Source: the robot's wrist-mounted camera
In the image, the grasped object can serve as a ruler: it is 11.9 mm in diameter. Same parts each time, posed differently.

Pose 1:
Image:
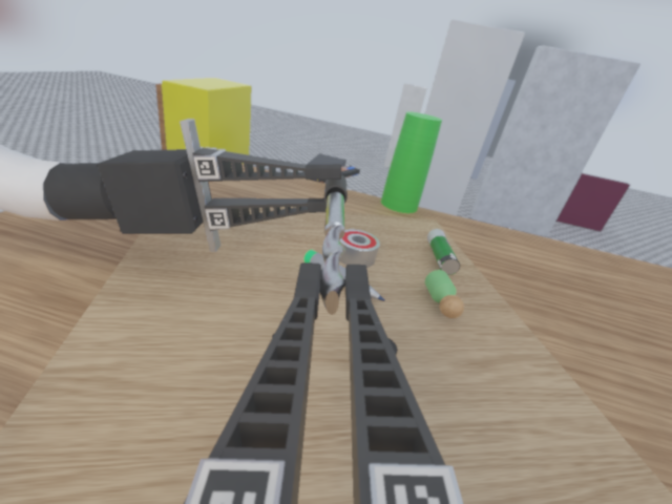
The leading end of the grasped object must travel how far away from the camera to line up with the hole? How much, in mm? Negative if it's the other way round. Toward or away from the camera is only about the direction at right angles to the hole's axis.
0.0

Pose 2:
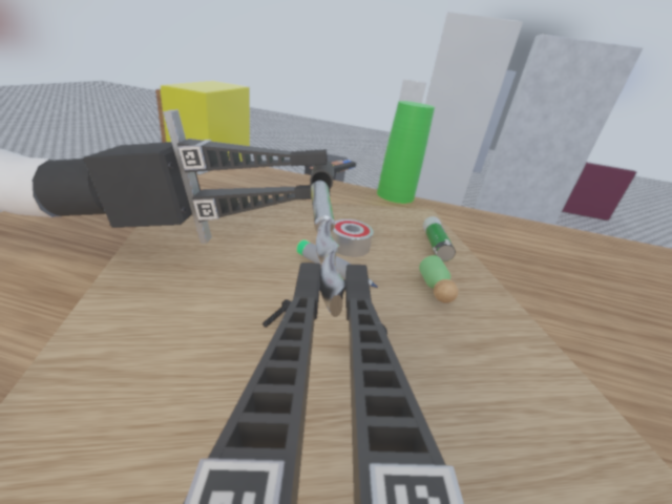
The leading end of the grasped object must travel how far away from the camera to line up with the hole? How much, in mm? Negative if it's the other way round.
-1.7

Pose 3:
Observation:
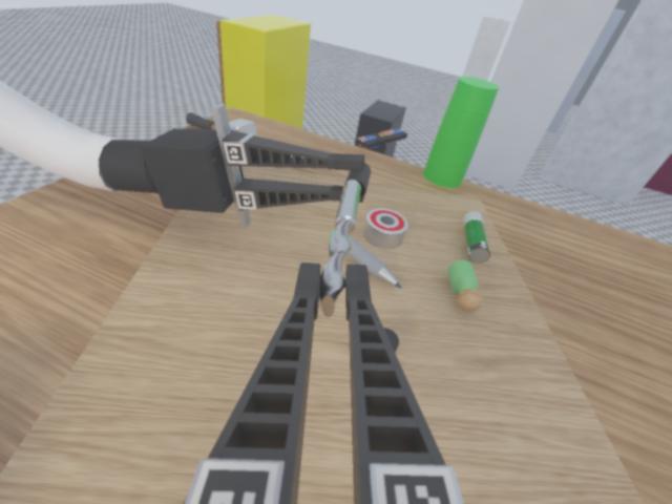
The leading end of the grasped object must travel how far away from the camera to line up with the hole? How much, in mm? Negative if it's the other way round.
7.1

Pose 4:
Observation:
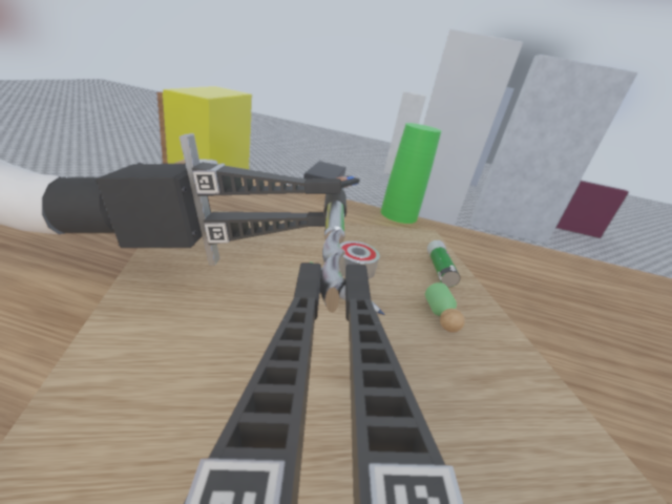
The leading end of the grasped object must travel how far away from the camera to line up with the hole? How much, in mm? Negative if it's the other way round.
2.9

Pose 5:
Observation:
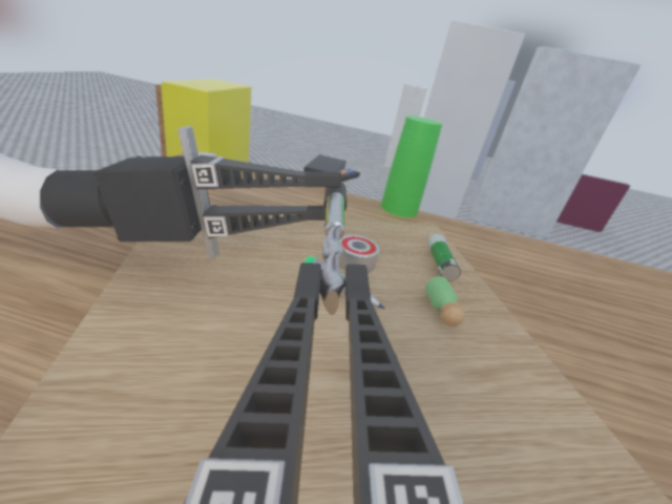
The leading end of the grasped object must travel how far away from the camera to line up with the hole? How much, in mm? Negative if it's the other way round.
4.3

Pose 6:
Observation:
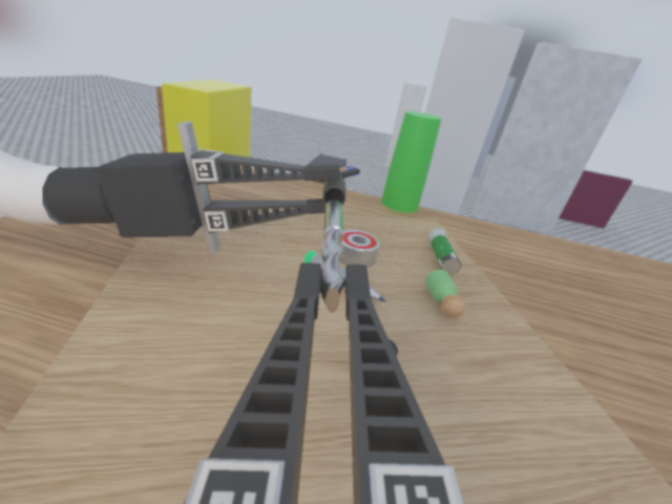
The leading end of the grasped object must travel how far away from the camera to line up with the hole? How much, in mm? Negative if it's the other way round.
-5.2

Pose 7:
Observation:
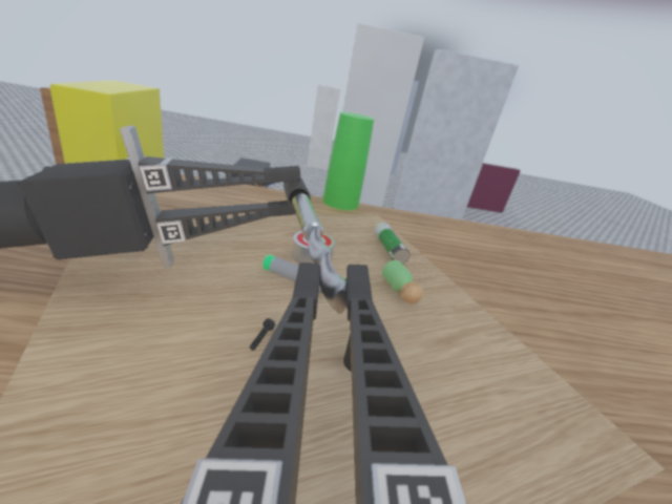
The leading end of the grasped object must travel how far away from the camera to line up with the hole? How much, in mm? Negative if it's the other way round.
0.6

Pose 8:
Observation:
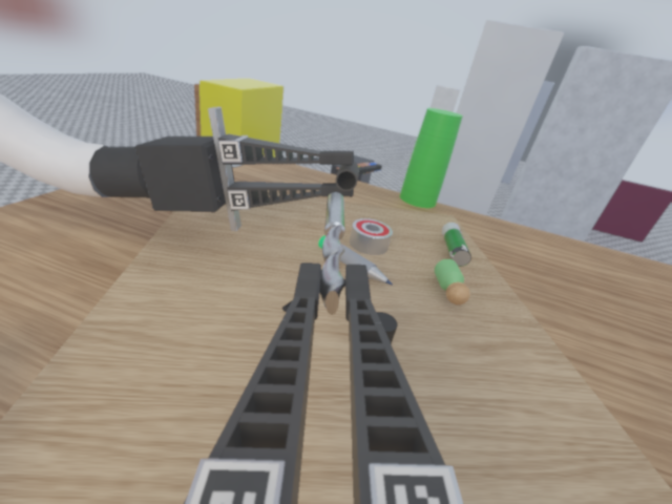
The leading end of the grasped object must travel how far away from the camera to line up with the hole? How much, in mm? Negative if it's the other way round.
-6.6
